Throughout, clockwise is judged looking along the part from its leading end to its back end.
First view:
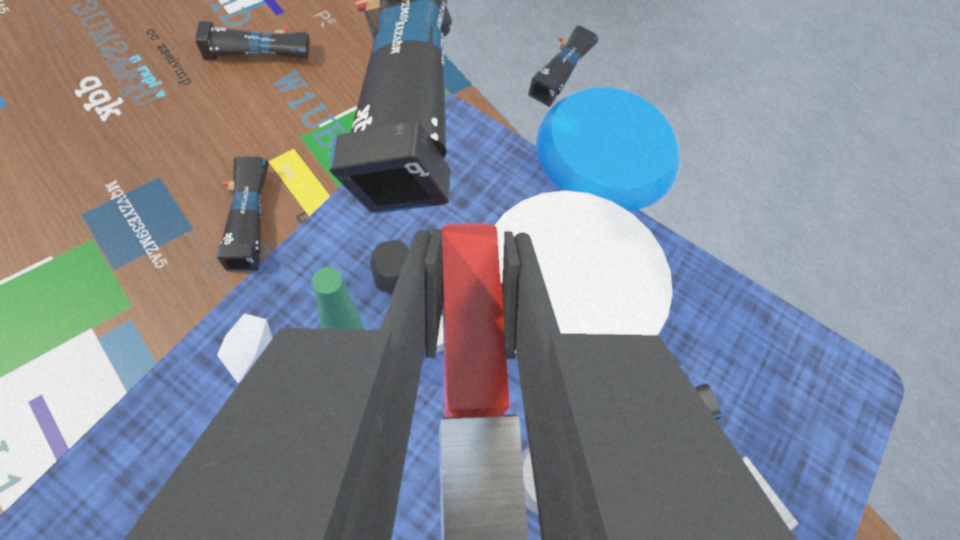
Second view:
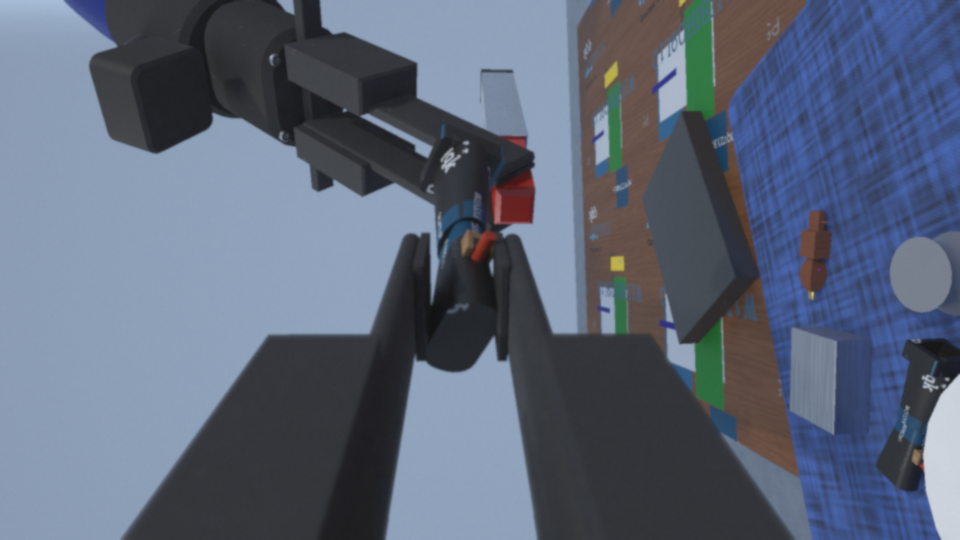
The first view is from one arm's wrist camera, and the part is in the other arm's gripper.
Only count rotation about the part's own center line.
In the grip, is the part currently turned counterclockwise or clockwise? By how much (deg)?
23.5° counterclockwise
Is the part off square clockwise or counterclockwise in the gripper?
Counterclockwise
